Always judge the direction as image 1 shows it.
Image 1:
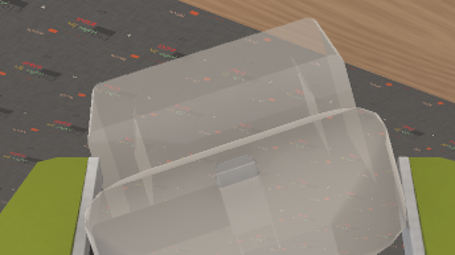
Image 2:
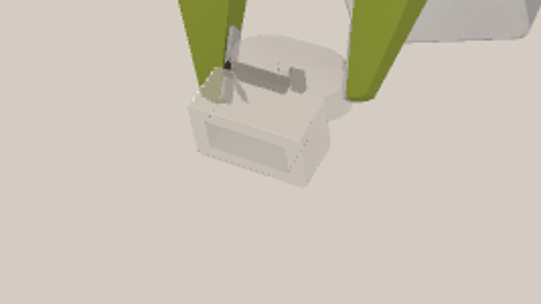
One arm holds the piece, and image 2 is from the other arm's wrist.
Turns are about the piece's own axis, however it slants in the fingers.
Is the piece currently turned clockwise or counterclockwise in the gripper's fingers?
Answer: counterclockwise
